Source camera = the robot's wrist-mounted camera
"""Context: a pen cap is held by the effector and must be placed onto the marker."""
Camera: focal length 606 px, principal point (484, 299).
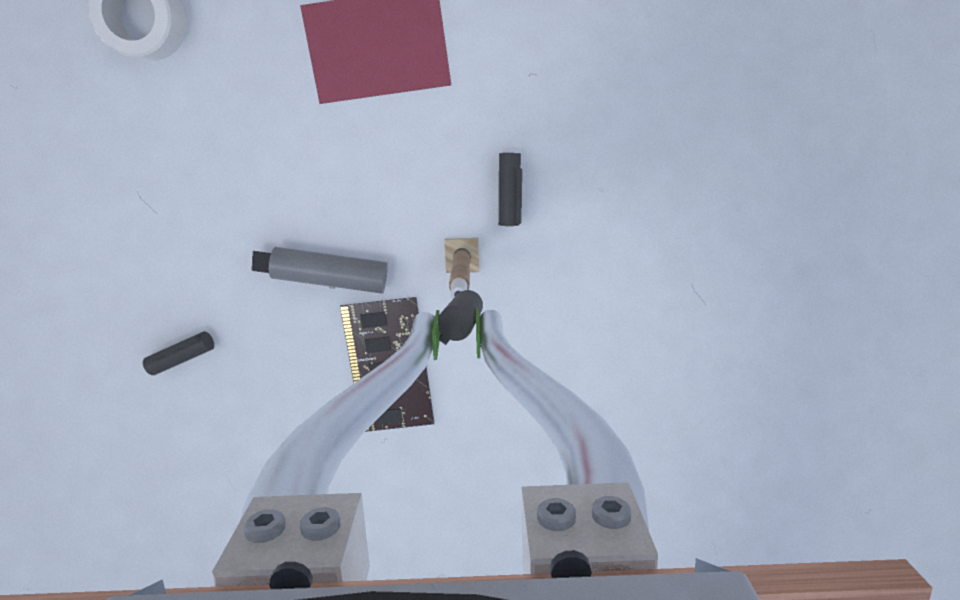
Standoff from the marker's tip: 9.9 mm
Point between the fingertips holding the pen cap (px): (458, 321)
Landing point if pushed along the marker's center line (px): (468, 297)
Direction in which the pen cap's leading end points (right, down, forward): [0.08, -0.15, 0.99]
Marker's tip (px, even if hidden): (457, 301)
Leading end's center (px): (468, 304)
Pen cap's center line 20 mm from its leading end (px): (461, 314)

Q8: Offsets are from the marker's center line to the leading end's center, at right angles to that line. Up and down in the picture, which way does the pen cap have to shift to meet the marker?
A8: Down

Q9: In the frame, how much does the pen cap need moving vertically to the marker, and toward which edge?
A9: 1.3 mm, toward the bottom edge
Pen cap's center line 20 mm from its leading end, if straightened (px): (467, 321)

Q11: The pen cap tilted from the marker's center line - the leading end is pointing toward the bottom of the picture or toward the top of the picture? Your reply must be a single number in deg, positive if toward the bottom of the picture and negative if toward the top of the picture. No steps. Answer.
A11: 6

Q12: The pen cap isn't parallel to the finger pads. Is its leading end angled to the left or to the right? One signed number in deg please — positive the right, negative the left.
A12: 5

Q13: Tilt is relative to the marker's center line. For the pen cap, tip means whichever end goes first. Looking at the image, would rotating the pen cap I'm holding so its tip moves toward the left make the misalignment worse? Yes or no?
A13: No

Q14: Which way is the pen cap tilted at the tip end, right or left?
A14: Right
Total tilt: 9 degrees
